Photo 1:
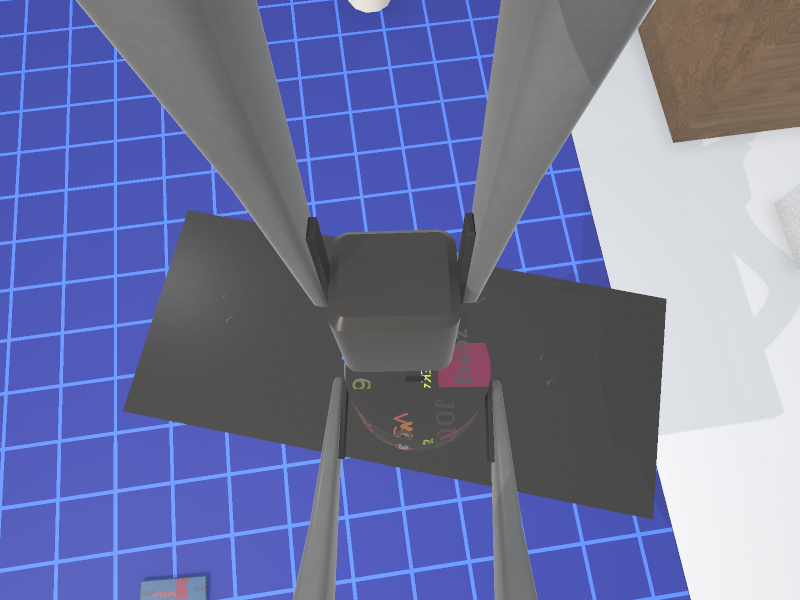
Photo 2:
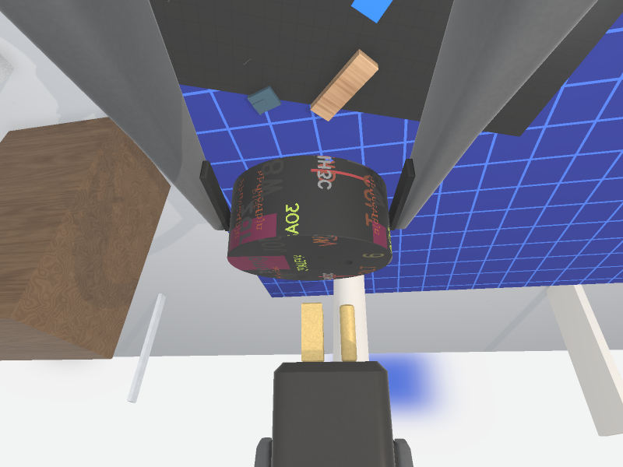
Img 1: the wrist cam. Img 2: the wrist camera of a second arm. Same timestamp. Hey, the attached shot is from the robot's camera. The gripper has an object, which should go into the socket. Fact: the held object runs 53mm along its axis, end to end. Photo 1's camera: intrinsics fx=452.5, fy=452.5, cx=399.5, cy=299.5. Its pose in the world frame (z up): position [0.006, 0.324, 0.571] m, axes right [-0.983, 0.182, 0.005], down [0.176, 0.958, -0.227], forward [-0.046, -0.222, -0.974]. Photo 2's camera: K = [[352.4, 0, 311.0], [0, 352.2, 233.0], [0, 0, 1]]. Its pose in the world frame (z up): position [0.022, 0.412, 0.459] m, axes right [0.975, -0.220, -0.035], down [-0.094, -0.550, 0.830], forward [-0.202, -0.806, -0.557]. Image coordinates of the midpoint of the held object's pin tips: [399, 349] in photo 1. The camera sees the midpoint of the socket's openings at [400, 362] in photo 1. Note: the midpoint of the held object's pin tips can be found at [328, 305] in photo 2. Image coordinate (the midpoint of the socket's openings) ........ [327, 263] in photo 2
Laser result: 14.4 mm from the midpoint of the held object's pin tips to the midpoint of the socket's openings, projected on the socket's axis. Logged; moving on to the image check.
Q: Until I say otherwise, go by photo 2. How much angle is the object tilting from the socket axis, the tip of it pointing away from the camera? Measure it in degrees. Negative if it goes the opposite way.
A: 0
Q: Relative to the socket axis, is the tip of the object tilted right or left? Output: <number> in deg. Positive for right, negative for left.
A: 0
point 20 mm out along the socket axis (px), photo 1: [399, 342]
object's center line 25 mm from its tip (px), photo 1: [397, 320]
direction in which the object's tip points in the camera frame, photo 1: [0.03, 0.45, 0.89]
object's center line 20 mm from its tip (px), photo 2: [330, 371]
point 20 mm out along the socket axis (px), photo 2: [329, 323]
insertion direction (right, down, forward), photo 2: [0.00, -0.94, 0.34]
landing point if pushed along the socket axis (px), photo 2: [327, 262]
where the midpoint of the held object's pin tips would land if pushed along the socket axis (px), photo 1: [400, 363]
